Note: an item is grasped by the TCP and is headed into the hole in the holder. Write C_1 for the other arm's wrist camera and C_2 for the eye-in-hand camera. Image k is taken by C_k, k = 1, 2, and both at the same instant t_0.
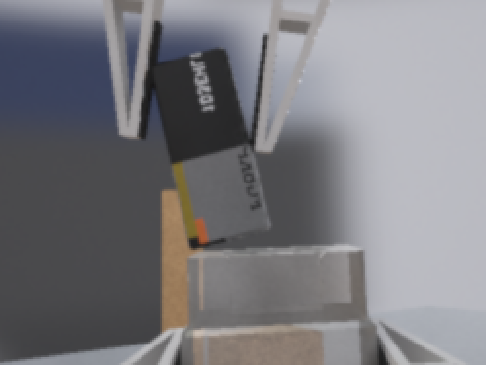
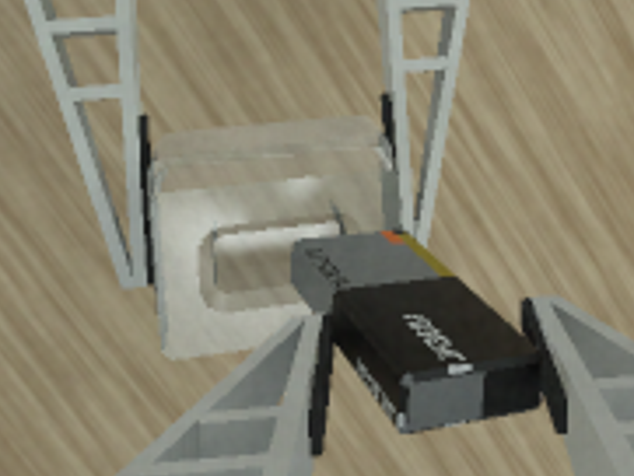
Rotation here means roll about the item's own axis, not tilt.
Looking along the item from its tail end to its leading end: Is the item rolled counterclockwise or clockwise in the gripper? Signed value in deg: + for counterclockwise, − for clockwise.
-7

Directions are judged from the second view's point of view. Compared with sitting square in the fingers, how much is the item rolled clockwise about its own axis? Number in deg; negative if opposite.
7

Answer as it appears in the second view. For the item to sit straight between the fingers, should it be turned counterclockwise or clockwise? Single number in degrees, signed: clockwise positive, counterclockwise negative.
-7

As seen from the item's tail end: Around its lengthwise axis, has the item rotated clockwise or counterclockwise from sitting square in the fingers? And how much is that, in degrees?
clockwise, 7 deg
